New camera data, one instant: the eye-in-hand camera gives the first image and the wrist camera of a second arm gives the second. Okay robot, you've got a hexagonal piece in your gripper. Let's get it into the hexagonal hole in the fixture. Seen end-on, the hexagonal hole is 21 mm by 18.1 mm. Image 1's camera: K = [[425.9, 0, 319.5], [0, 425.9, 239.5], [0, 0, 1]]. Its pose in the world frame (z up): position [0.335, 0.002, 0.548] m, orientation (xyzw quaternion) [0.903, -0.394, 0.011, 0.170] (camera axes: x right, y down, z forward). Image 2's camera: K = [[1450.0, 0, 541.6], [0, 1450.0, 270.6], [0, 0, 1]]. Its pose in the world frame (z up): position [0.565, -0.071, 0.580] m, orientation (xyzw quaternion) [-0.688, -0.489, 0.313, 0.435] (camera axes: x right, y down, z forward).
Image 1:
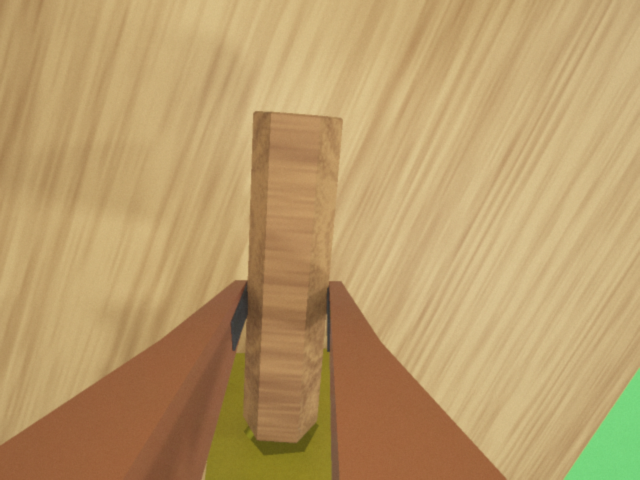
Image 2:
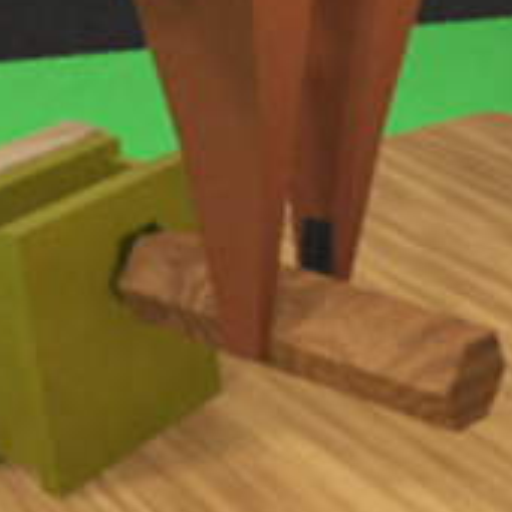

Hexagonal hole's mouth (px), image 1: (281, 428)
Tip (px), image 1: (280, 419)
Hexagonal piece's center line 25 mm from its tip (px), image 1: (284, 338)
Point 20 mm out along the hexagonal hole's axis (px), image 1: (282, 366)
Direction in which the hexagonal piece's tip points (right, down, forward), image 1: [-0.08, 0.96, 0.26]
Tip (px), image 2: (153, 273)
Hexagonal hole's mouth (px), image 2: (142, 268)
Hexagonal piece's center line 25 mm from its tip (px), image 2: (243, 303)
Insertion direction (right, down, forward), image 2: [-0.87, -0.20, 0.44]
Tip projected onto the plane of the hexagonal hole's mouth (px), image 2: (144, 271)
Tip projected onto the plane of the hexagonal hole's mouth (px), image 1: (279, 426)

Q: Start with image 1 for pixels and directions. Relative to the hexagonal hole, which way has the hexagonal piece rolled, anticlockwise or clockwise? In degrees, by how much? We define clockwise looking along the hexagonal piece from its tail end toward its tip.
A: 9.3° clockwise

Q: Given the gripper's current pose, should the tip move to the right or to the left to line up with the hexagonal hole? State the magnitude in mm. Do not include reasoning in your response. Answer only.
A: 1 mm right

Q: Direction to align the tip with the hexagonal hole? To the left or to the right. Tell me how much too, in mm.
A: 1 mm right

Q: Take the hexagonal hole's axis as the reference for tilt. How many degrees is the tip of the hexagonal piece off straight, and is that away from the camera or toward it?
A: 1.6°, toward the camera

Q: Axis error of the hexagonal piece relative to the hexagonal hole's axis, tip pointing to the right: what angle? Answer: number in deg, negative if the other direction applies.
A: -2.3

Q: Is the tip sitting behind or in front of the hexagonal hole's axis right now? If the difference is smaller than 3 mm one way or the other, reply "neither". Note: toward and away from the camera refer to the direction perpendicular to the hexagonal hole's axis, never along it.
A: neither

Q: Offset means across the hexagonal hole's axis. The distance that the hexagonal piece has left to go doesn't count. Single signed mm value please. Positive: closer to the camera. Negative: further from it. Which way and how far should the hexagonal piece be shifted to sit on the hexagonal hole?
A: 1

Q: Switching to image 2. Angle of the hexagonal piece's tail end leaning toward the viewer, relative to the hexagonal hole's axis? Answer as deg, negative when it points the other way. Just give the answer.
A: +1.3

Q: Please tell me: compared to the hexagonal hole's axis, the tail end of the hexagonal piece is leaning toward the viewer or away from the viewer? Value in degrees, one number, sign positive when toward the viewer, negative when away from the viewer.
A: +1.3
